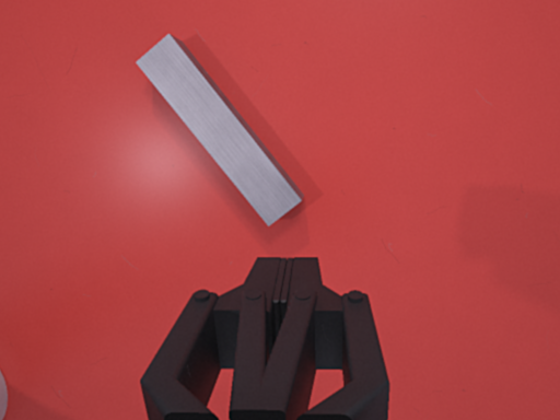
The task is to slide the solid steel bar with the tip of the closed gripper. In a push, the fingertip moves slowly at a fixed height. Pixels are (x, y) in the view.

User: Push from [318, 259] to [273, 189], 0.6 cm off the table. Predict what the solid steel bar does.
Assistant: It slides along with almost no turn.
